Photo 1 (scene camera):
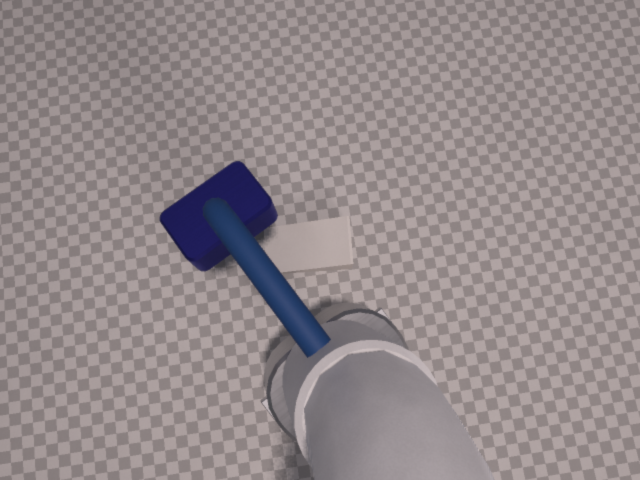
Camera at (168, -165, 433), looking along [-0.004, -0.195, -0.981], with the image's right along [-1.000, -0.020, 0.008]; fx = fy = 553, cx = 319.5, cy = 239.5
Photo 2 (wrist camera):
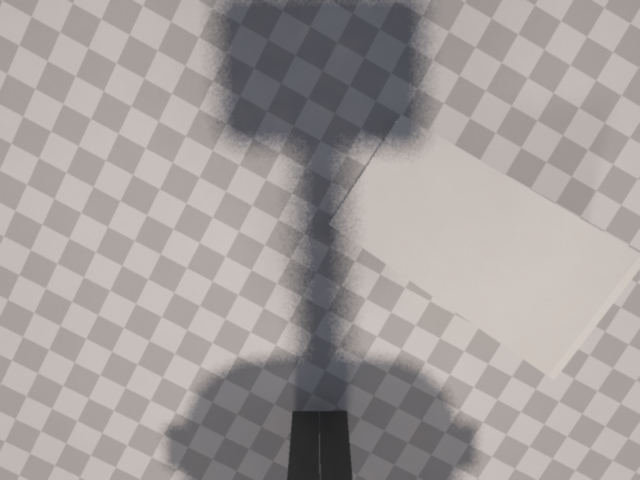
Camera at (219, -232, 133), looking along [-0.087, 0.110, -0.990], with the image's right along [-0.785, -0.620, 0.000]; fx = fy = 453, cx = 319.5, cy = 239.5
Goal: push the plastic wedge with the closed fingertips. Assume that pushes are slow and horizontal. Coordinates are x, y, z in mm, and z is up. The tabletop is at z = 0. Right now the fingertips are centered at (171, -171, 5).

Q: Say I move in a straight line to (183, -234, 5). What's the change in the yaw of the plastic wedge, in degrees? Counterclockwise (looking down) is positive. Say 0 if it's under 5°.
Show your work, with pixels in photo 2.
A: The push goes from (319, 431) to (422, 248).
In photo 2, it goes mostly up.
The center of mass is at (492, 254). Projected to the push's height, it's at (487, 252).
The push's line passes left of the center of mass.
Pushing up, left of the center of mass, turns it clockwise.
Answer: -28

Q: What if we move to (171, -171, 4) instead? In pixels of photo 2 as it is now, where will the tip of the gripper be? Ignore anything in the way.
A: (319, 430)

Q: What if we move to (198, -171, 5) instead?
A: (249, 379)

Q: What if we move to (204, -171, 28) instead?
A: (215, 405)
